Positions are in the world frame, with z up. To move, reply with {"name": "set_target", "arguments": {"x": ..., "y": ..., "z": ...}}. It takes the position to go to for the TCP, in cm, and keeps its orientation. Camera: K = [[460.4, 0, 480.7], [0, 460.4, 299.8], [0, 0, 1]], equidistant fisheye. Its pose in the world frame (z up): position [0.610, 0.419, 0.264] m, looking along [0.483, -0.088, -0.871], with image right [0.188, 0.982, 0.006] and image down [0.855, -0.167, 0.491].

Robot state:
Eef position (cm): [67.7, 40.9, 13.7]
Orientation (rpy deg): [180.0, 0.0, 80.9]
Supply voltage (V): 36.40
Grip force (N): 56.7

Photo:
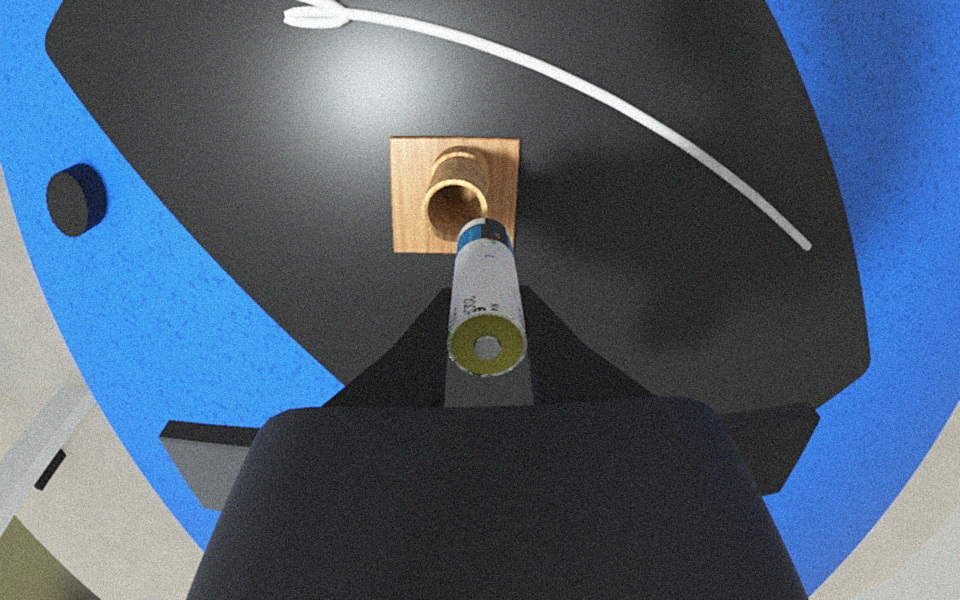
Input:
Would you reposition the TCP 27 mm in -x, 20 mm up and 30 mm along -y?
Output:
{"name": "set_target", "arguments": {"x": 65.0, "y": 37.9, "z": 15.7}}
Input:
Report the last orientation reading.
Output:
[180.0, 0.0, 80.9]
